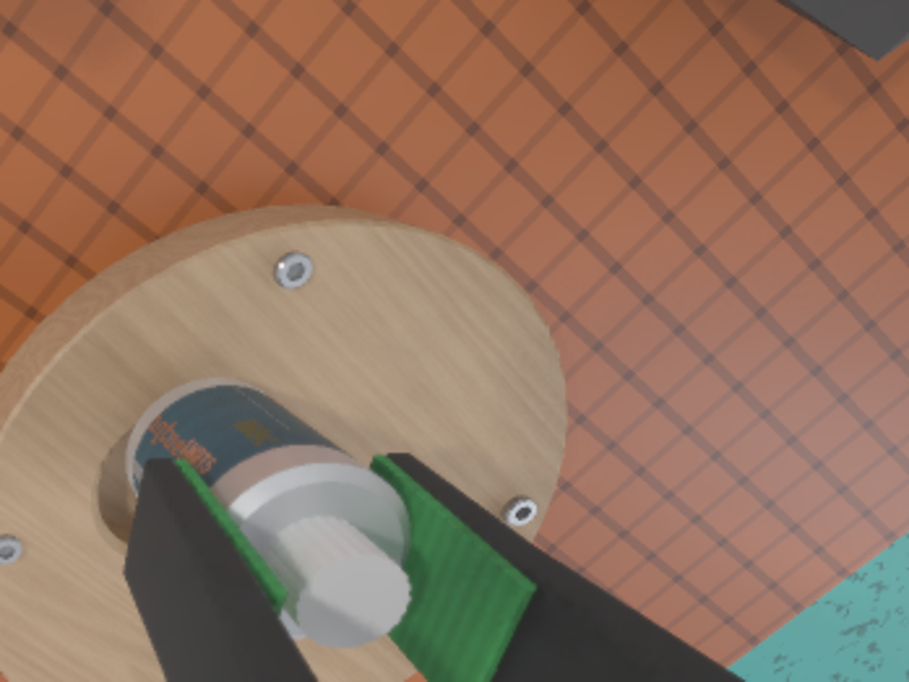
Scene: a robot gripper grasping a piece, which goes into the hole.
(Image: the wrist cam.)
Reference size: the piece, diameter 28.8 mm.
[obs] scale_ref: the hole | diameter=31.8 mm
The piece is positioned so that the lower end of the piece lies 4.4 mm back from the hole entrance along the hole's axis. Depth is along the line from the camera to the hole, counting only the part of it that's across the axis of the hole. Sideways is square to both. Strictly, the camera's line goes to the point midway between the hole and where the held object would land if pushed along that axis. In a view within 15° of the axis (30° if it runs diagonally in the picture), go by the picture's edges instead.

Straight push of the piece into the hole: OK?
Not yet. Tilt the piece's rear end 8 degrees away from the camera, pivoting on its leading end. Shift the piece 7.7 mm down in the image and 6.9 mm away from the camera. Then slide it straight in.

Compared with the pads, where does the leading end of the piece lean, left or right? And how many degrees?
3 degrees right
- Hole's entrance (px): (180, 486)
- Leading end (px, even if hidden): (201, 448)
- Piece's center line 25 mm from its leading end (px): (253, 501)
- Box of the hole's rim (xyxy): [101, 412, 259, 555]
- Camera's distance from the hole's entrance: 20.2 cm
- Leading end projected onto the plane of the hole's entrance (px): (190, 438)
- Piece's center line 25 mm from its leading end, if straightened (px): (268, 510)
